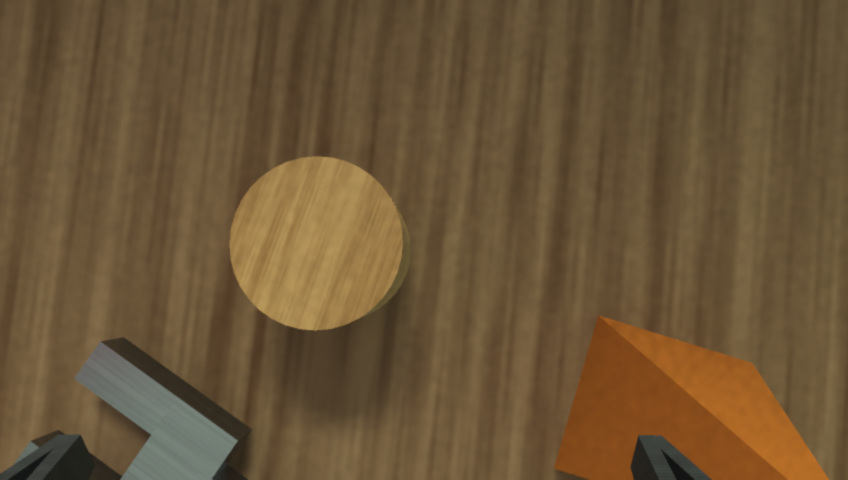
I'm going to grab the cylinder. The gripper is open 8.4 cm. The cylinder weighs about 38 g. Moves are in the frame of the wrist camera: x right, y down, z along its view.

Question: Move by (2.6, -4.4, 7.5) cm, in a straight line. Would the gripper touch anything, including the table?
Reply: Yes.

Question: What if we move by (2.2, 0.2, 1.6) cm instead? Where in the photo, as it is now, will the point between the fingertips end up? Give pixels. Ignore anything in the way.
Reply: (488, 431)

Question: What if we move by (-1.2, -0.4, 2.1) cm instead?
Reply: (307, 387)

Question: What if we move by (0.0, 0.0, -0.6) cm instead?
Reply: (352, 466)

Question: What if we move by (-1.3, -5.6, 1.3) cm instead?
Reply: (294, 105)

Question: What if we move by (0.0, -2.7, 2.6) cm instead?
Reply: (372, 264)

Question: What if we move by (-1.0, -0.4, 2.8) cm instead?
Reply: (325, 379)

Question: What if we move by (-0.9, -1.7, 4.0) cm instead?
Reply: (336, 307)
